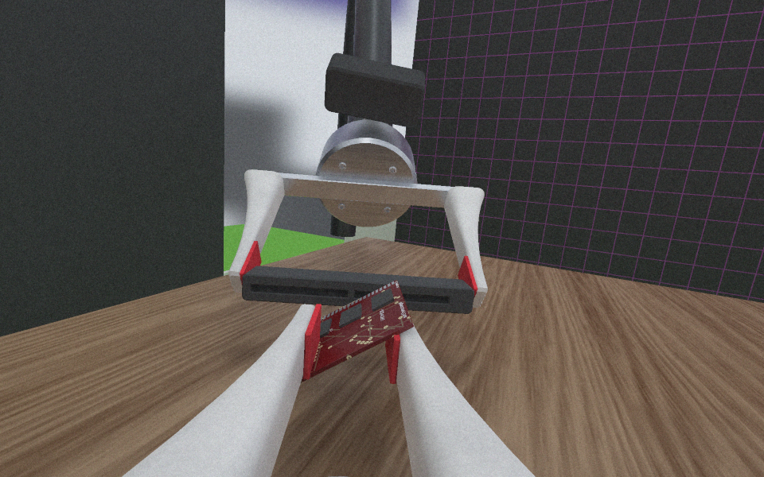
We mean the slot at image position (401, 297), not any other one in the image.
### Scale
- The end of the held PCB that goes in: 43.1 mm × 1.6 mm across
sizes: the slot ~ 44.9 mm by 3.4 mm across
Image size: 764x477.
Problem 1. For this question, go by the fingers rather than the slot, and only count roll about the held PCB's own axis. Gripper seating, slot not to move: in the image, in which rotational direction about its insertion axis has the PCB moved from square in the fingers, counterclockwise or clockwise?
Counterclockwise

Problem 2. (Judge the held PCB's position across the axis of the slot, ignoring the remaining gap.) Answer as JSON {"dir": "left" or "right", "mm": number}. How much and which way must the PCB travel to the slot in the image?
{"dir": "right", "mm": 21.9}

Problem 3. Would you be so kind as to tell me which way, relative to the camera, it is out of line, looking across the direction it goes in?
Toward the camera

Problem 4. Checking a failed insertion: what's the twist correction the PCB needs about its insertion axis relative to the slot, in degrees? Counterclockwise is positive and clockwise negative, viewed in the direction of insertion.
-32°

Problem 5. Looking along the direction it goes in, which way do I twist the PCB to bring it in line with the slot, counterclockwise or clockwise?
Twist it 32° clockwise.

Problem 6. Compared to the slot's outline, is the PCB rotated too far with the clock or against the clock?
against
